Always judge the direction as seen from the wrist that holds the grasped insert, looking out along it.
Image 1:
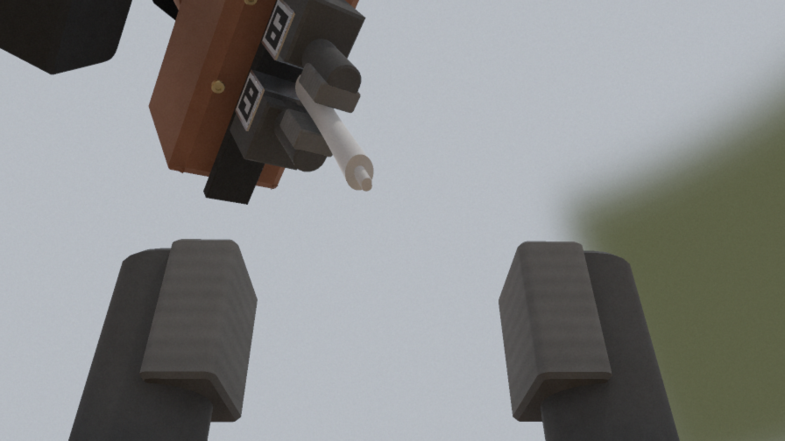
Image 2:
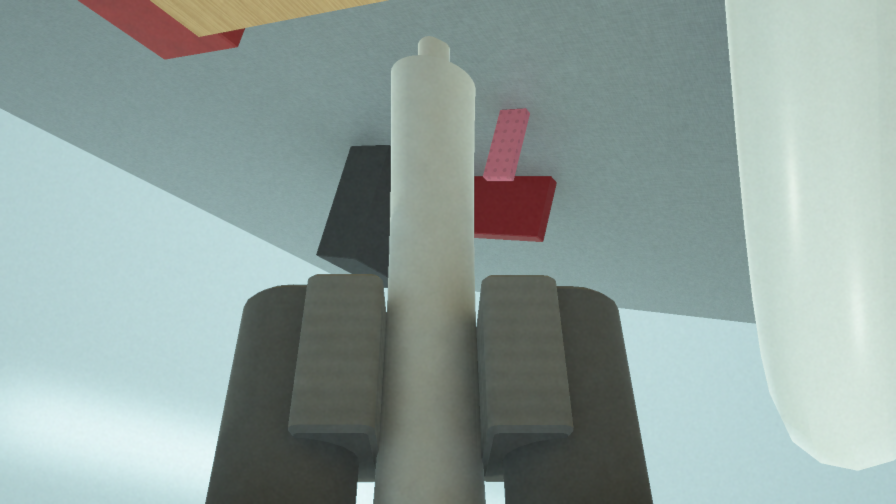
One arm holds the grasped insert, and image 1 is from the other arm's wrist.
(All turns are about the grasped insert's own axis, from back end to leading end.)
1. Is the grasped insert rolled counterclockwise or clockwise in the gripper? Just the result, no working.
clockwise
